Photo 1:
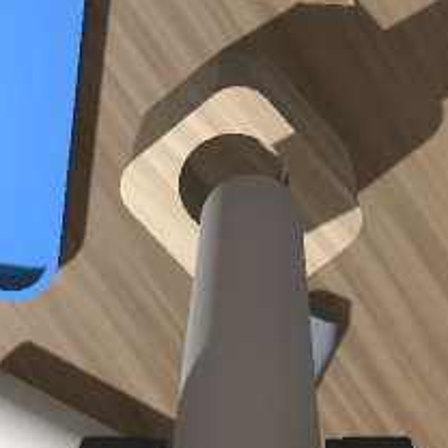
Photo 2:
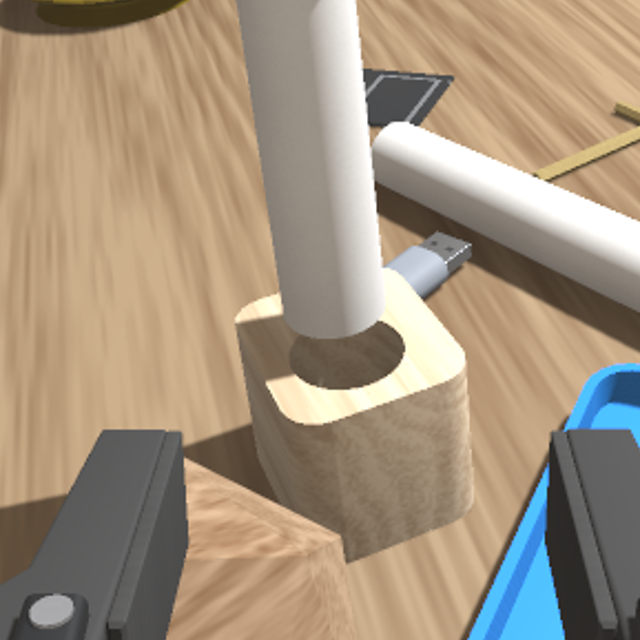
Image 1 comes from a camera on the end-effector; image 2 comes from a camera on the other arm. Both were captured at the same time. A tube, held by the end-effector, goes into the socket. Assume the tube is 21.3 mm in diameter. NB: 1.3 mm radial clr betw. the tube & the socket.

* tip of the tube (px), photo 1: x=251, y=221
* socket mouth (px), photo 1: x=233, y=185
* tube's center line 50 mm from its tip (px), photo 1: x=249, y=336
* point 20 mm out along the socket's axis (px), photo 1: x=231, y=222
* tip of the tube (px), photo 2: x=334, y=307
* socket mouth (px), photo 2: x=346, y=351
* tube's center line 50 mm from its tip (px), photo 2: x=306, y=86
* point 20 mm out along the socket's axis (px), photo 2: x=336, y=269
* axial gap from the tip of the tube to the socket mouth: 0.67 cm
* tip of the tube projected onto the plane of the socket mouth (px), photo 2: x=337, y=333
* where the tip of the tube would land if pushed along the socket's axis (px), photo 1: x=251, y=209
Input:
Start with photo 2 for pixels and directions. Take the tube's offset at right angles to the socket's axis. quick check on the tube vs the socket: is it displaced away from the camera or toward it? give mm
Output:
away from the camera, 6.5 mm
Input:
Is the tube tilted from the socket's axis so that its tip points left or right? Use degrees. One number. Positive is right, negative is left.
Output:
0
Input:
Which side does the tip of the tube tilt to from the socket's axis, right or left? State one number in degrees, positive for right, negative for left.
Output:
0
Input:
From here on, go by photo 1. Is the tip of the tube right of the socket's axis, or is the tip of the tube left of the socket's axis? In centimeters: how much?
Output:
right, 0.41 cm
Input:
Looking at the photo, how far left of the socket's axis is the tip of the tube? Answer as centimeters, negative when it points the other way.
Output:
-0.41
